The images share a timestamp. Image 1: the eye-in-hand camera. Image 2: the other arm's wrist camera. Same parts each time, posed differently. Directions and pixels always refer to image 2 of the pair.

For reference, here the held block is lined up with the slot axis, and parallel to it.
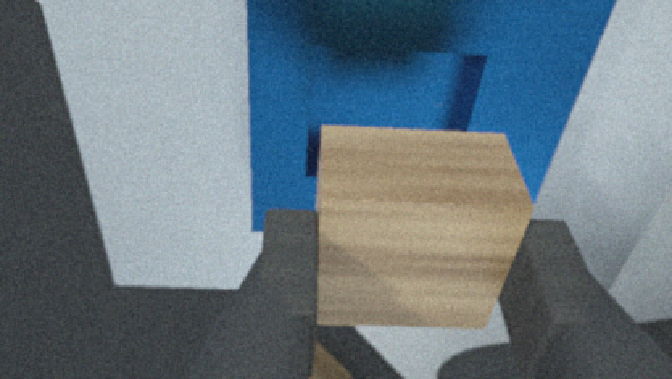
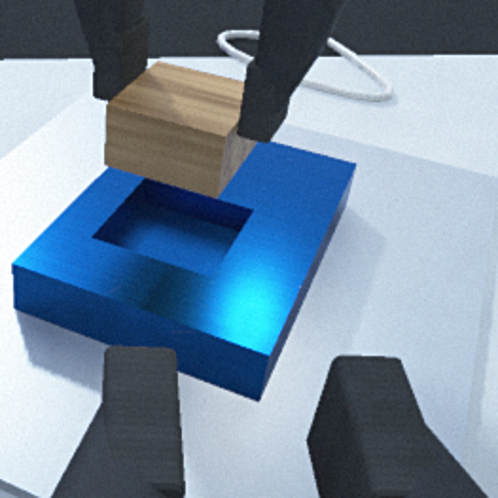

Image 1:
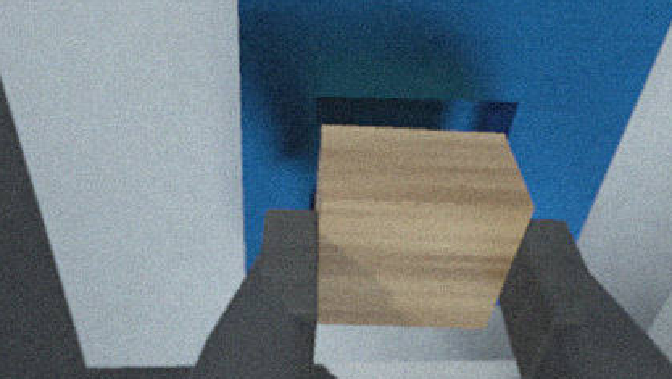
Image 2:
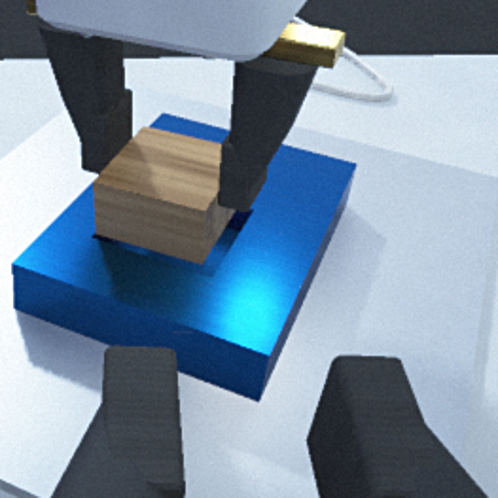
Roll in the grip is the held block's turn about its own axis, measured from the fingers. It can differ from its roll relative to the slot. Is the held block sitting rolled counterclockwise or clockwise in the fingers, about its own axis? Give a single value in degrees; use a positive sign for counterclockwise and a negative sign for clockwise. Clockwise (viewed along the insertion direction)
0
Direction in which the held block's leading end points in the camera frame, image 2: [0.01, 0.79, 0.61]

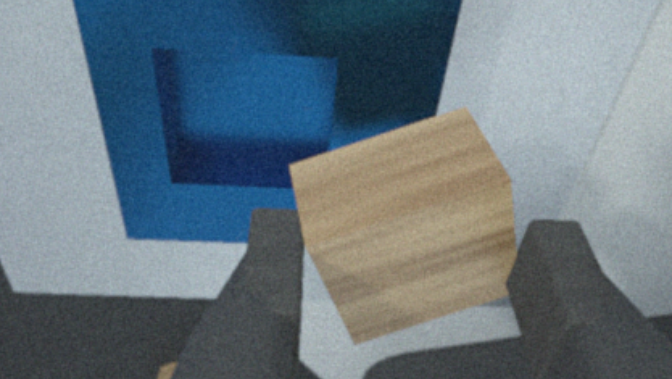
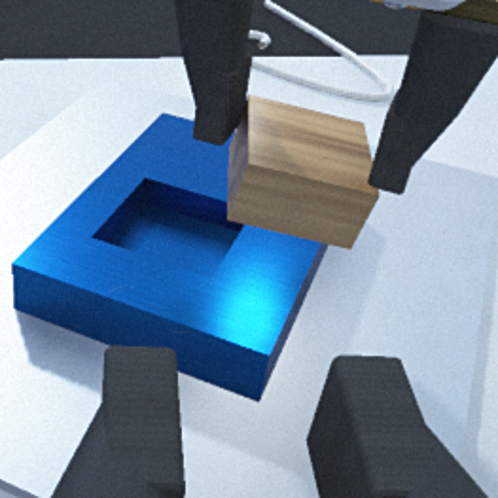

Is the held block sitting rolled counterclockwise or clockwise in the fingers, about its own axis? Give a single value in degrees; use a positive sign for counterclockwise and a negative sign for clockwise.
+19
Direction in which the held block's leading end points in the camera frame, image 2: [-0.21, 0.74, 0.64]

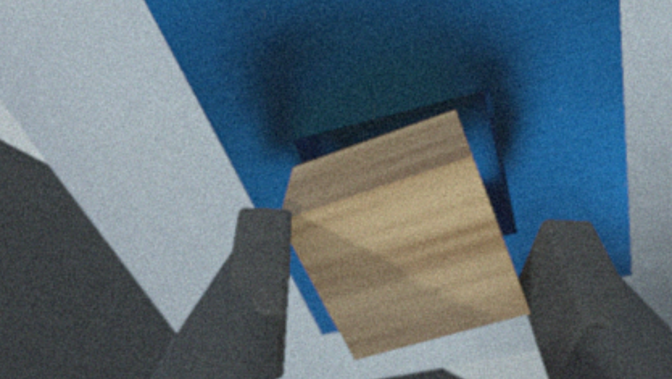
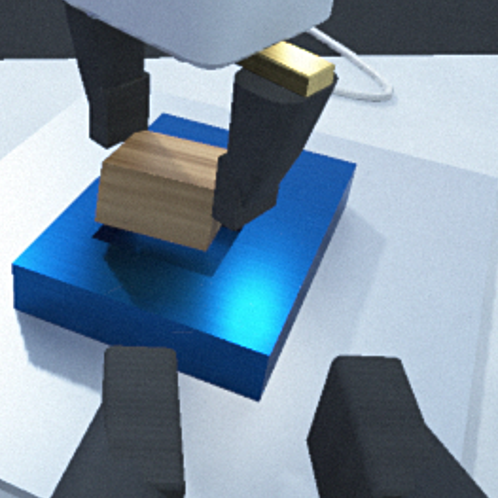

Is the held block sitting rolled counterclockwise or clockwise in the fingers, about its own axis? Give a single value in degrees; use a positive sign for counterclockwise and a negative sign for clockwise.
+27
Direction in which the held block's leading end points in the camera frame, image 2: [-0.13, 0.89, 0.44]
